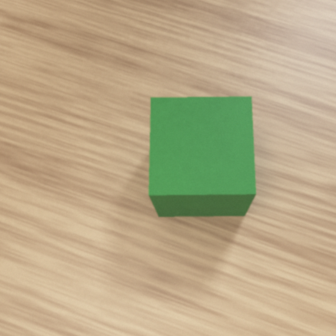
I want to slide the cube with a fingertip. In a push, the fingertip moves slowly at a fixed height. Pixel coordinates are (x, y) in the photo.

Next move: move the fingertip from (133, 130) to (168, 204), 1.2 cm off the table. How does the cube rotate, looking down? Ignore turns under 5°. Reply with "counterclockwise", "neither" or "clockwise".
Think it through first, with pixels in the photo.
In the photo, it goes mostly down.
The center of mass is at (201, 161). Projected to the push's height, it's at (201, 167).
The push's line passes left of the center of mass.
Pushing down, left of the center of mass, turns it counterclockwise.
Answer: counterclockwise
